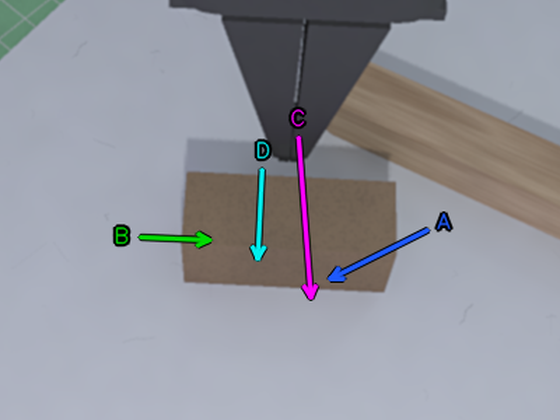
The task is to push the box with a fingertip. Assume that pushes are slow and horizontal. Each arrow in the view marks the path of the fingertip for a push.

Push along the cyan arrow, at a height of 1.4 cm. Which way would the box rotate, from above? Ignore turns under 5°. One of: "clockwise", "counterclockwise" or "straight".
counterclockwise
